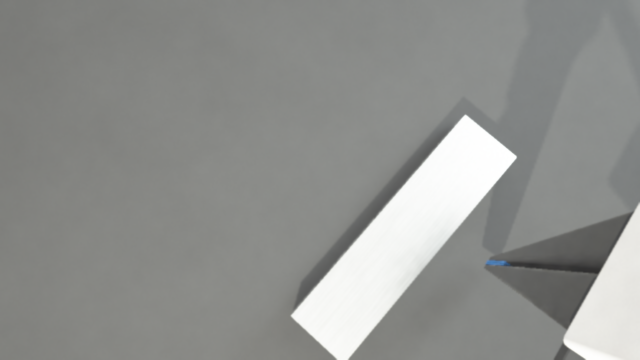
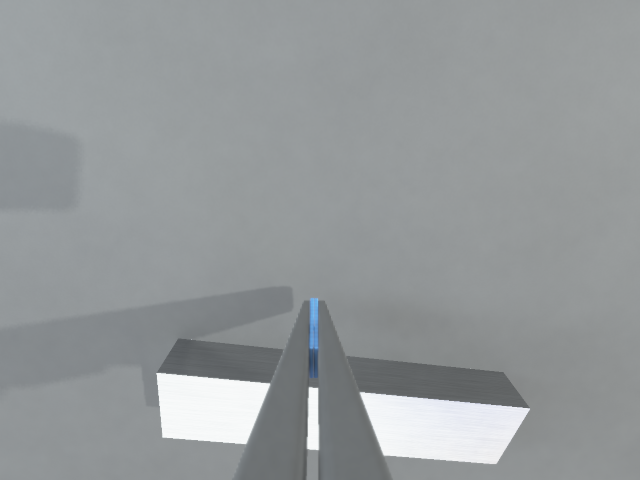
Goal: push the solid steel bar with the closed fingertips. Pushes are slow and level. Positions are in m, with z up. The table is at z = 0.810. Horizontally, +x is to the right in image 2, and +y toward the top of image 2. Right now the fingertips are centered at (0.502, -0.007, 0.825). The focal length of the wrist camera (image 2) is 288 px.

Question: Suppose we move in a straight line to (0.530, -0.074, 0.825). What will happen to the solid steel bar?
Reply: It slides, and turns clockwise by about 10° (seen from above).
